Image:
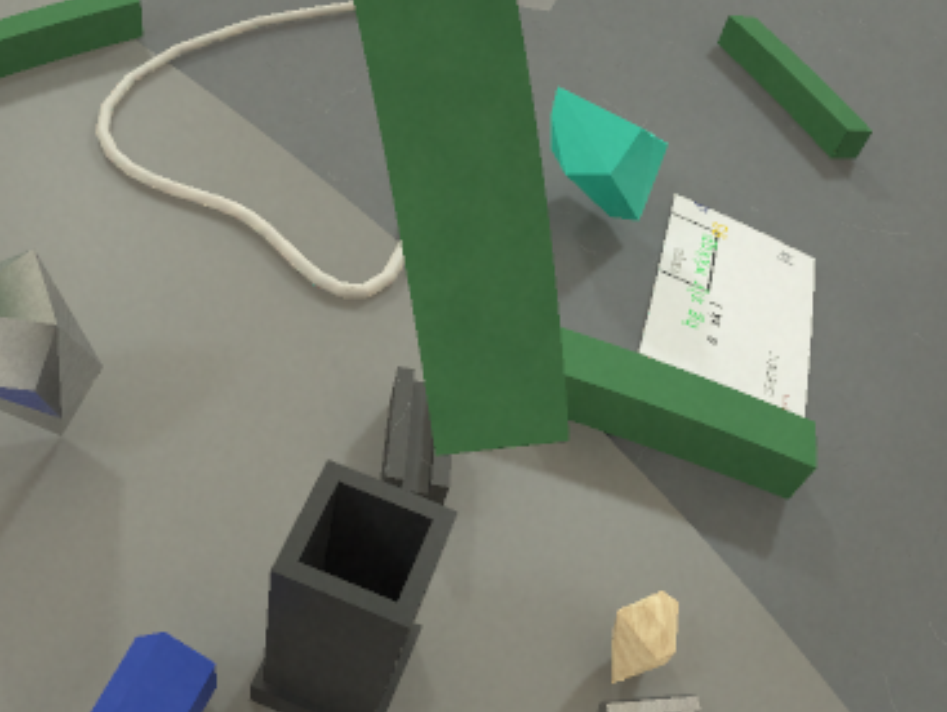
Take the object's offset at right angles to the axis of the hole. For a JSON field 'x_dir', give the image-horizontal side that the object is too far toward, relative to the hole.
right
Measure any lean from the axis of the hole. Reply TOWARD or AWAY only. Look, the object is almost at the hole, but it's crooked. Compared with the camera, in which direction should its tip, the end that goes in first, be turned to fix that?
AWAY
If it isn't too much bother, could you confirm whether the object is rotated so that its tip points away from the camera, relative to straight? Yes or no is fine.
No
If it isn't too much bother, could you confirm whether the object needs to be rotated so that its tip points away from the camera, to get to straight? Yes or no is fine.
Yes
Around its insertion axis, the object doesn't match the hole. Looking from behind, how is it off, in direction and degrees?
Counter-clockwise by 21°
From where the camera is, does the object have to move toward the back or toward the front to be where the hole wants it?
back
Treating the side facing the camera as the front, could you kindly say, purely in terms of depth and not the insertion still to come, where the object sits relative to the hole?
In front of it
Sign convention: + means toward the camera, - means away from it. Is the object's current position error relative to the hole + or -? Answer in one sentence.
The error is +.
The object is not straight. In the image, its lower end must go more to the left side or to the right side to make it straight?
left
